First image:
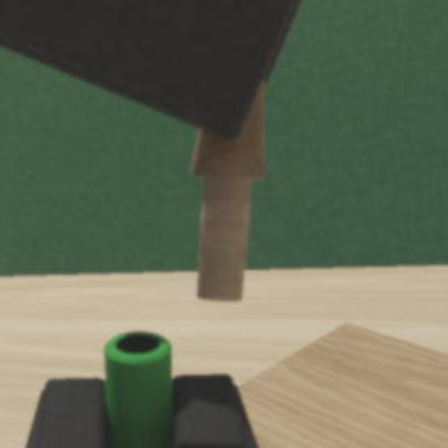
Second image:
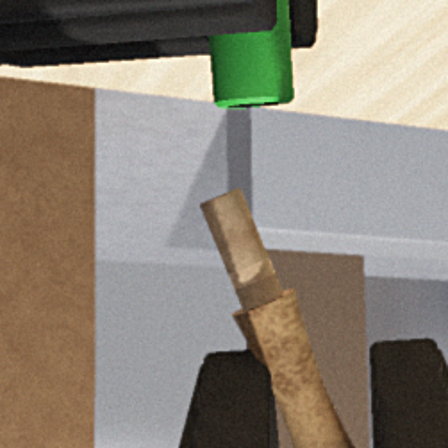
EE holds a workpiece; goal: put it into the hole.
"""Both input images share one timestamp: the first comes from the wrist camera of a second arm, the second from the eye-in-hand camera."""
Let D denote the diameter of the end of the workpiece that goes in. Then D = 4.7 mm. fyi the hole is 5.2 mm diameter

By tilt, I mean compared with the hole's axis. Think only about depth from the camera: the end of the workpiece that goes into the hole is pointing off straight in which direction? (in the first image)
Toward the camera
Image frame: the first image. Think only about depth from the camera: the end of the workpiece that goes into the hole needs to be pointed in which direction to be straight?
Away from the camera
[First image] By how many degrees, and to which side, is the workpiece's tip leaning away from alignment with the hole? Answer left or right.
4 degrees, left
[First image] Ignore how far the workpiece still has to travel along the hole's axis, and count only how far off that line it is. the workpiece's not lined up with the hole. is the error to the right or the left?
to the right
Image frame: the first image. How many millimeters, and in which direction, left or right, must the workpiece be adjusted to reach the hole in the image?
9 mm, left
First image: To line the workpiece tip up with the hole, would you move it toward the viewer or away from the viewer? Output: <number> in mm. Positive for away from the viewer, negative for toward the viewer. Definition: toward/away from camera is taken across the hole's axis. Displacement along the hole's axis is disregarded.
+7
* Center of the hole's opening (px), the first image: (137, 344)
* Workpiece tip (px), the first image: (219, 299)
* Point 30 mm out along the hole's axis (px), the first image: (129, 67)
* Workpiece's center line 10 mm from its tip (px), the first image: (226, 198)
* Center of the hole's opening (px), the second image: (254, 105)
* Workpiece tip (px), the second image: (219, 195)
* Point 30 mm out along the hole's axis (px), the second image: (276, 414)
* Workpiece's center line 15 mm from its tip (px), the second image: (273, 326)
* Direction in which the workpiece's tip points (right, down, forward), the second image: [-0.37, -0.91, -0.16]
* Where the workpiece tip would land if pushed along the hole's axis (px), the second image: (213, 114)
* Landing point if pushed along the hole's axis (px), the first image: (218, 371)
